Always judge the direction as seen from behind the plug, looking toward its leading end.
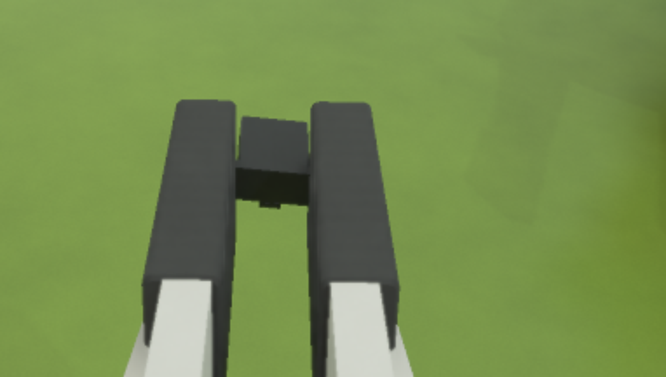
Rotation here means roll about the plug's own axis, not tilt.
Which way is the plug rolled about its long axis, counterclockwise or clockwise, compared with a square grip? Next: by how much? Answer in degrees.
5.4 degrees clockwise
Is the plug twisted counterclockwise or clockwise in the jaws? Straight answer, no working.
Clockwise
